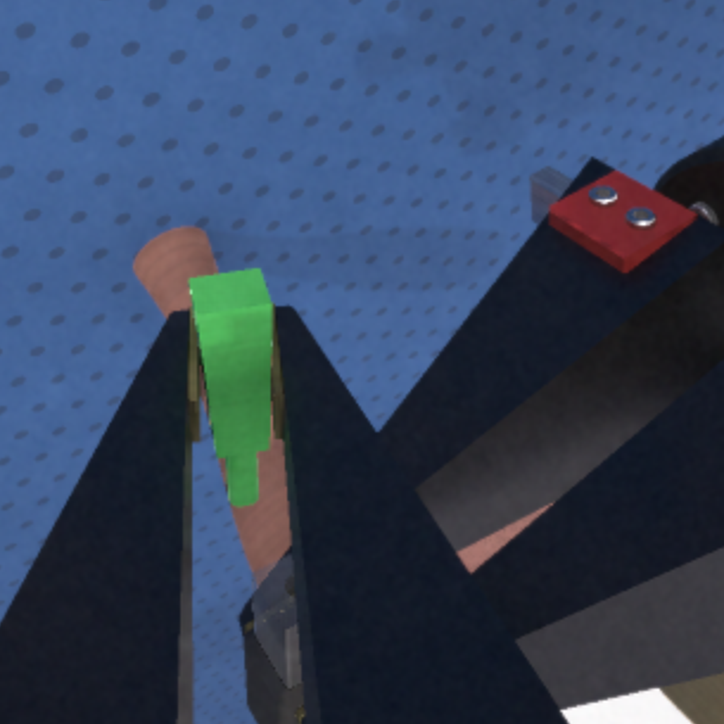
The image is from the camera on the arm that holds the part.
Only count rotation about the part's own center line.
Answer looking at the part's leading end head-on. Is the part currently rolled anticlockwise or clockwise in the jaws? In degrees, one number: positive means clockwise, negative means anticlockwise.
8

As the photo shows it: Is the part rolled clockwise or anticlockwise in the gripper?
anticlockwise
